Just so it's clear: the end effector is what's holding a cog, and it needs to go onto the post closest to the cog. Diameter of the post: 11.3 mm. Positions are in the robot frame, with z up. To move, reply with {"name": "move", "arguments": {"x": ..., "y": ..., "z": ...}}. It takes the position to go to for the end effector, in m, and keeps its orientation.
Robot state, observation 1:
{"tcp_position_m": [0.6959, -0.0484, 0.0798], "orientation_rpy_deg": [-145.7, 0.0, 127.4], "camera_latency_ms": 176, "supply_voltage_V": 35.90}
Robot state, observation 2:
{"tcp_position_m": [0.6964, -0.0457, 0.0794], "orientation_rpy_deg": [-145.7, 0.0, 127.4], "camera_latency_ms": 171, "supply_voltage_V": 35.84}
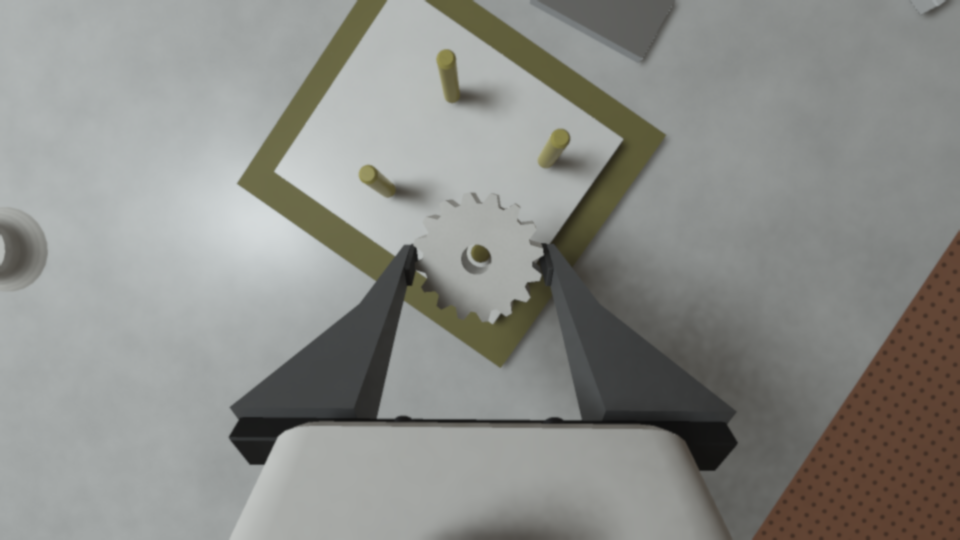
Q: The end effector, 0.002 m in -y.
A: {"name": "move", "arguments": {"x": 0.6964, "y": -0.0477, "z": 0.0794}}

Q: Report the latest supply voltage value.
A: 35.84 V

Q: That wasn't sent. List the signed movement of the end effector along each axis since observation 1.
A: [0.0005, 0.0027, -0.0004]
